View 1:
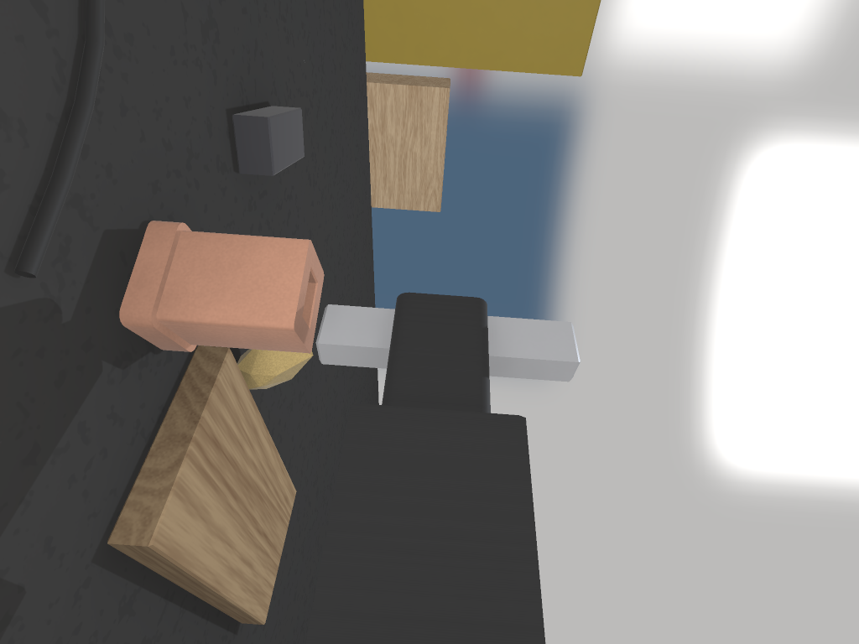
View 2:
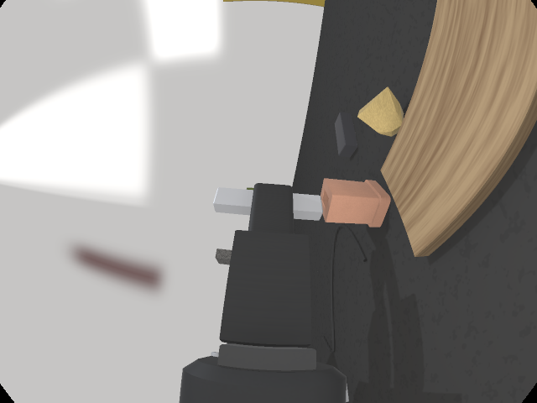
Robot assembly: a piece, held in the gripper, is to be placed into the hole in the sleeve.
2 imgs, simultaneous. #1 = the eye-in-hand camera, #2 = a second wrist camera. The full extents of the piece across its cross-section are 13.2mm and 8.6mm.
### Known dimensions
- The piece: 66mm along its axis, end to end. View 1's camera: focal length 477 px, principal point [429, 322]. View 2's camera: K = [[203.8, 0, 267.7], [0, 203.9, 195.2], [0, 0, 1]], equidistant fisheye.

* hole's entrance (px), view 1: [310, 298]
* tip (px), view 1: [322, 333]
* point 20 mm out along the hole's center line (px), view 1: [384, 303]
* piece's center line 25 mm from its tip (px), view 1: [417, 340]
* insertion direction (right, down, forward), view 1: [-1.00, -0.07, 0.00]
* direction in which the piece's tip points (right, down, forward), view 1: [-1.00, -0.07, -0.01]
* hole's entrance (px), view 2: [325, 199]
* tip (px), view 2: [320, 208]
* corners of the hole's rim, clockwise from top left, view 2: [324, 188], [328, 198], [325, 210], [321, 200]
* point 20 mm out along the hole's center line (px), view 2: [295, 197]
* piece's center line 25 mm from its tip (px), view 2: [281, 204]
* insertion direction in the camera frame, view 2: [1.00, 0.07, 0.00]
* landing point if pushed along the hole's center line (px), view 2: [327, 208]
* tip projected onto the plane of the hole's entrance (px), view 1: [303, 332]
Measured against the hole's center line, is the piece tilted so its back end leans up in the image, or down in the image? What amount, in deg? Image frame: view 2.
0°
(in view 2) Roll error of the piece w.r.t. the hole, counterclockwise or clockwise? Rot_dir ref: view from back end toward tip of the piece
clockwise
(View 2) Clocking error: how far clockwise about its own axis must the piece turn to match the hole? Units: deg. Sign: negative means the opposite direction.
-20
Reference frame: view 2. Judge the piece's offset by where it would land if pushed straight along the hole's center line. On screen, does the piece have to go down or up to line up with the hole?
Up
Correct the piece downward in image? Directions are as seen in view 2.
No
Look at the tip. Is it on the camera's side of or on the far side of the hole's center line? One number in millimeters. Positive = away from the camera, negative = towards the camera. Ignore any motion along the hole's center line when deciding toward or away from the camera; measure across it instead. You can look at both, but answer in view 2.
-8
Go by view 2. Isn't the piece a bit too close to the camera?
Yes
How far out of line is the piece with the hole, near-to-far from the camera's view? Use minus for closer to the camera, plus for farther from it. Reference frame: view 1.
-4 mm
